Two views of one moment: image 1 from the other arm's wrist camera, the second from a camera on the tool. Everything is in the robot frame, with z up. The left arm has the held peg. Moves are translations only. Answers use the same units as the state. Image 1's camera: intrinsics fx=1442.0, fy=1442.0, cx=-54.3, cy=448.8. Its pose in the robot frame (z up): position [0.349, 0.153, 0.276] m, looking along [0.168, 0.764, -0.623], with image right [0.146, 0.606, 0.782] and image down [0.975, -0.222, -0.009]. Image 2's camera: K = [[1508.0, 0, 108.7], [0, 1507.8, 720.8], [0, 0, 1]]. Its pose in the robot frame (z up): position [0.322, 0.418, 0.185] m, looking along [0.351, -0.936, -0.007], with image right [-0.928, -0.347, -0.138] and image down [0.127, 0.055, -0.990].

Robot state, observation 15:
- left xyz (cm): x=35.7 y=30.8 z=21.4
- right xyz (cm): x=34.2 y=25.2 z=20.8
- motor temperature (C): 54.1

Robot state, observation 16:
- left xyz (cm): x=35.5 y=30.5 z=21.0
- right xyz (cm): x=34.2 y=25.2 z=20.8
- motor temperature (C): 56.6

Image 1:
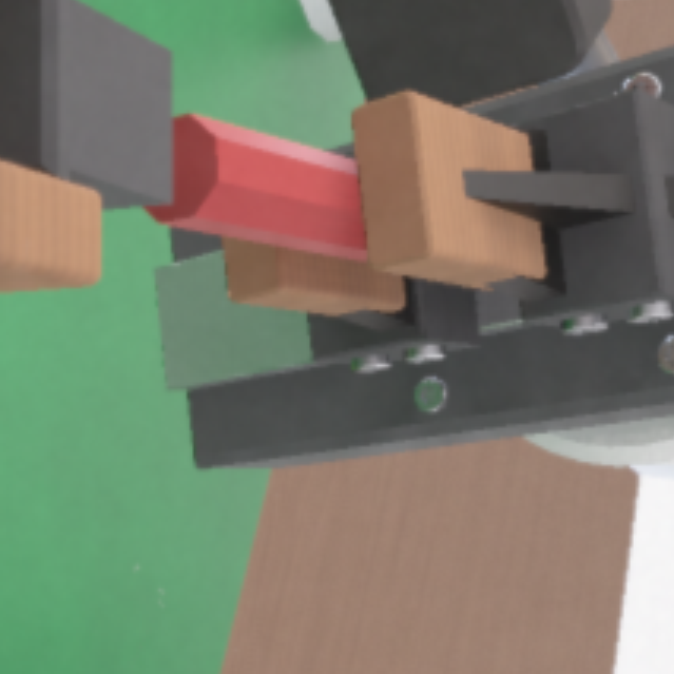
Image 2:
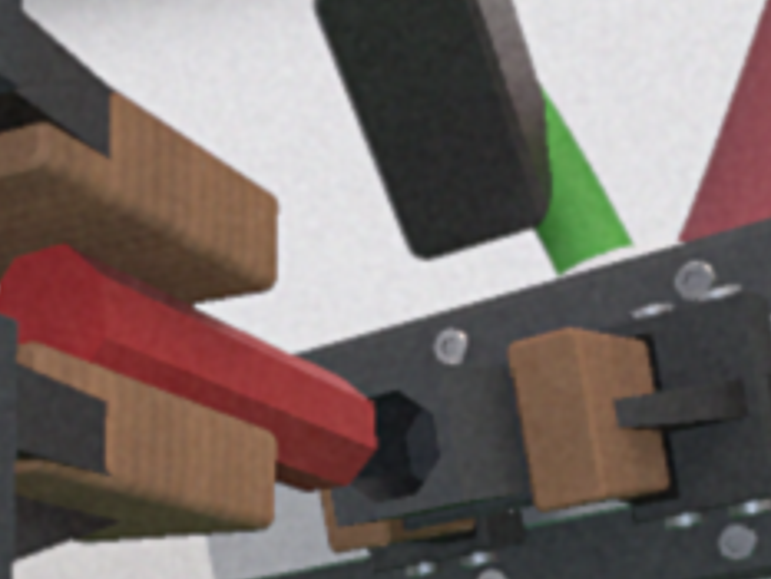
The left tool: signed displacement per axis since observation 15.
x=-0.2 y=-0.3 z=-0.4
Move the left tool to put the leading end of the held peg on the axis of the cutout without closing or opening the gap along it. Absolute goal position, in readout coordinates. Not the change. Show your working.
Now at x=35.5 y=30.5 z=21.0
Move by x=-0.1 y=0.0 z=-0.1
x: 35.5 - 0.1 = 35.4
y: 30.5 + 0.0 = 30.5
z: 21.0 - 0.1 = 20.9
Final answer: x=35.4 y=30.5 z=20.9
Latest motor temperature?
56.6 C
